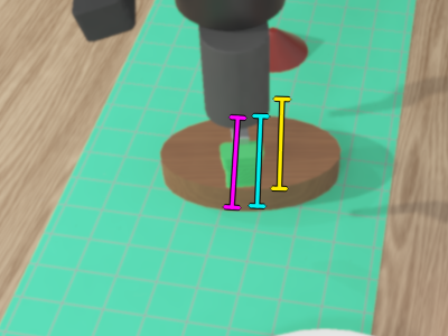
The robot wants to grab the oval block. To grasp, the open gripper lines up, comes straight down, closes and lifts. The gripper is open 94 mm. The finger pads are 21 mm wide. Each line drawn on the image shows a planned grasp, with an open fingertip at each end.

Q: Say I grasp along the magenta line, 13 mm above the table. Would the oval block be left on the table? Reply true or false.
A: false
